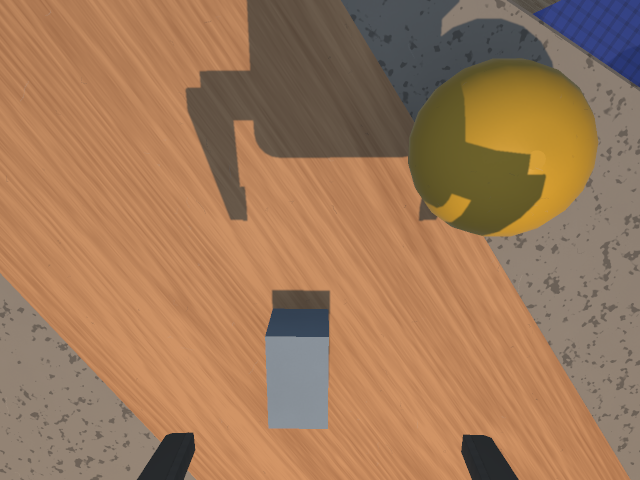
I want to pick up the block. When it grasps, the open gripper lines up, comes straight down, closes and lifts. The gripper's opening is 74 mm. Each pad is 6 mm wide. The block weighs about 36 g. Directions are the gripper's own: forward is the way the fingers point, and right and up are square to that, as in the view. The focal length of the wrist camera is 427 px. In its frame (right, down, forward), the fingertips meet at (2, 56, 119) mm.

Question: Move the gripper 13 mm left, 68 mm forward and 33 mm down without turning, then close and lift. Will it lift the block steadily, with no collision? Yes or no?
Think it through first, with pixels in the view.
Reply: Open fingertips: (216, 390) and (379, 391)
Their height above the table: 34 mm
Way in: clear.
Between the pads: nothing. They close 5 mm short of it.
Answer: No

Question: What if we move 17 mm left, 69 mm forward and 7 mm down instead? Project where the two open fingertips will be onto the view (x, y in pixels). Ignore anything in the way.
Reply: (205, 336) and (374, 337)

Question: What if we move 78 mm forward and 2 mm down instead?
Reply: (245, 318) and (408, 319)

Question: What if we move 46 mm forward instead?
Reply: (230, 351) and (424, 352)
